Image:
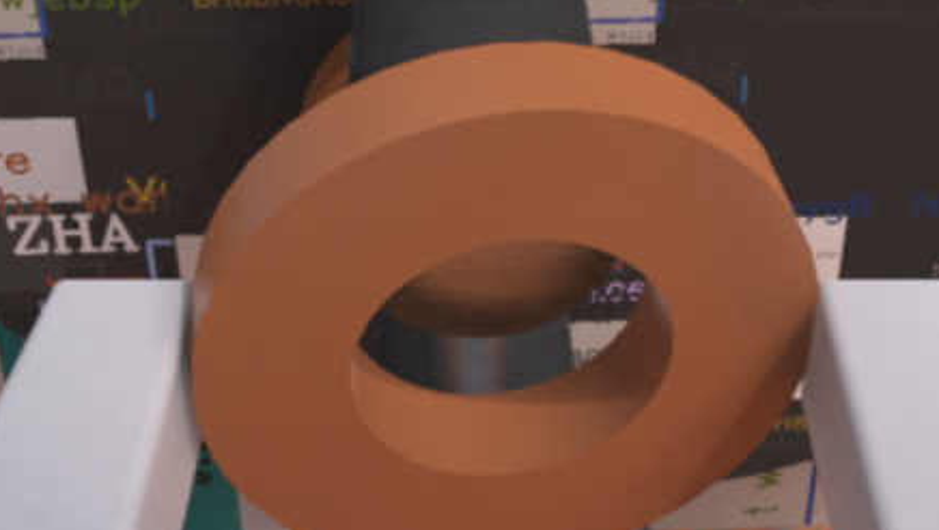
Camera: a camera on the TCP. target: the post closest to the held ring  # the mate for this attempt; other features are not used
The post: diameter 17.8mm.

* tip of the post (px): (481, 231)
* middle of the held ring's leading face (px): (497, 285)
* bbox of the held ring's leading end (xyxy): [193, 39, 785, 487]
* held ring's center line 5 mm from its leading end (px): (510, 346)
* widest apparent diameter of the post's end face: 286 px
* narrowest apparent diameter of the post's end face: 223 px
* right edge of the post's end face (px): (623, 222)
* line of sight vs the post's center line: 39°
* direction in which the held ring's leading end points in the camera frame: [-0.16, -0.54, 0.83]
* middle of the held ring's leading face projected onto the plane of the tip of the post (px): (494, 237)

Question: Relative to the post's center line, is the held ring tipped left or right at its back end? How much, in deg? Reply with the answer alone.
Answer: right, 6°

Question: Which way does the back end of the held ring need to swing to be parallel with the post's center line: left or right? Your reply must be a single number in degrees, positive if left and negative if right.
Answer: 6

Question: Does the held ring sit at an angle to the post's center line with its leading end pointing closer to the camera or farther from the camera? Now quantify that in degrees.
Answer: closer, 2°

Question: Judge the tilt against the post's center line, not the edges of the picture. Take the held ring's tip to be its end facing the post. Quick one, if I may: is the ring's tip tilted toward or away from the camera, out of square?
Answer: Toward

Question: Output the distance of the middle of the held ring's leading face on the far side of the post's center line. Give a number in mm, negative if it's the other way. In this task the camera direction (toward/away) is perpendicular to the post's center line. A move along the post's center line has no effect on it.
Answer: 0.6
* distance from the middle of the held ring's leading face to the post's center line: 1.0 mm
